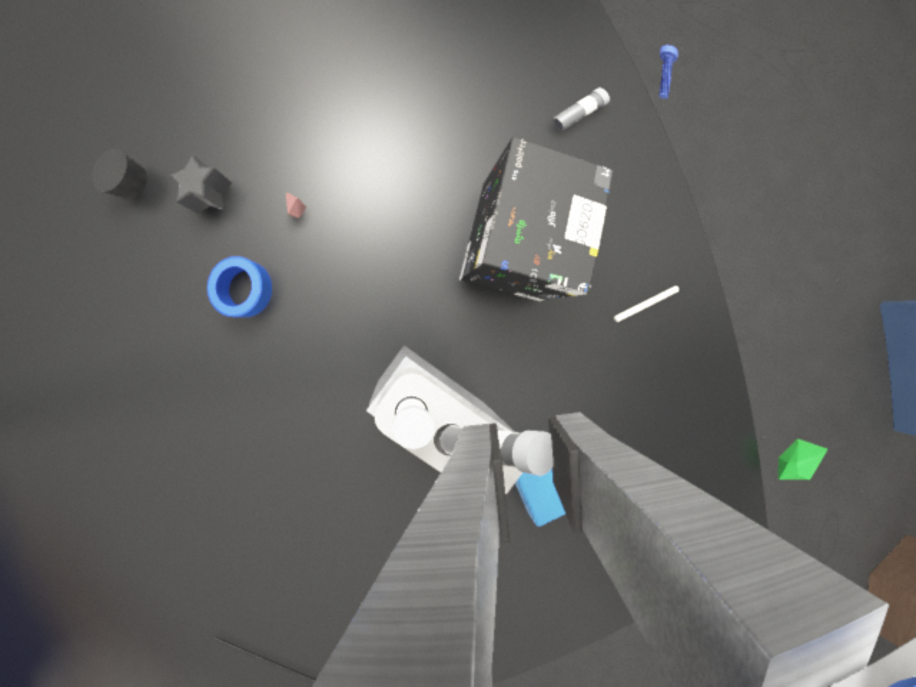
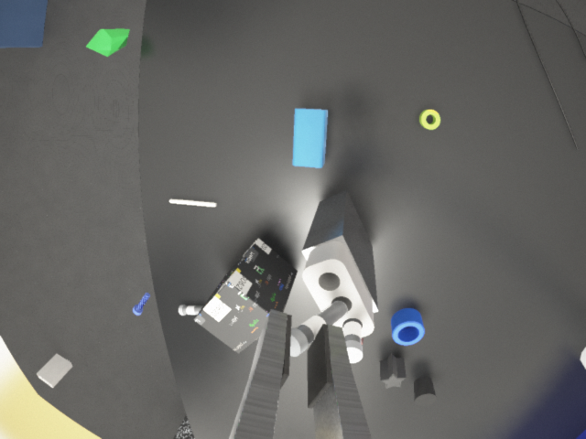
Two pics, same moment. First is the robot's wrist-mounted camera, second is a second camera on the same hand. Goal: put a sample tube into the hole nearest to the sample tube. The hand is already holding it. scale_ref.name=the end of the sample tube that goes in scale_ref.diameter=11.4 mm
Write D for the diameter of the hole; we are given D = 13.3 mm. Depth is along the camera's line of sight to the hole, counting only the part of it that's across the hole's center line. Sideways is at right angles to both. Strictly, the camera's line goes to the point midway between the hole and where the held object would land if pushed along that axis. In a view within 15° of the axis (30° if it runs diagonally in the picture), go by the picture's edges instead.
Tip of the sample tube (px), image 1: (451, 439)
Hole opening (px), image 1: (450, 439)
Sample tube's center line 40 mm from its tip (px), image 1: (523, 451)
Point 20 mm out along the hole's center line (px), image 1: (456, 453)
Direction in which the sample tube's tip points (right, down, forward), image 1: [-0.59, 0.07, 0.80]
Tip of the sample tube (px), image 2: (340, 308)
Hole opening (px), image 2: (341, 304)
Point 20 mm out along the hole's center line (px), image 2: (339, 325)
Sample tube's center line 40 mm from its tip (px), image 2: (300, 337)
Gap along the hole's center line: 2.7 mm
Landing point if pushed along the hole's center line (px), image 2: (340, 305)
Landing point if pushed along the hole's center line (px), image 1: (450, 438)
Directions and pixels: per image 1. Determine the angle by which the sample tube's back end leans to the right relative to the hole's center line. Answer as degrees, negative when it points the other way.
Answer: 29
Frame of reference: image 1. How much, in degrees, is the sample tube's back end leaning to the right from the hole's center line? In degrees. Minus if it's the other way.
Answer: 29
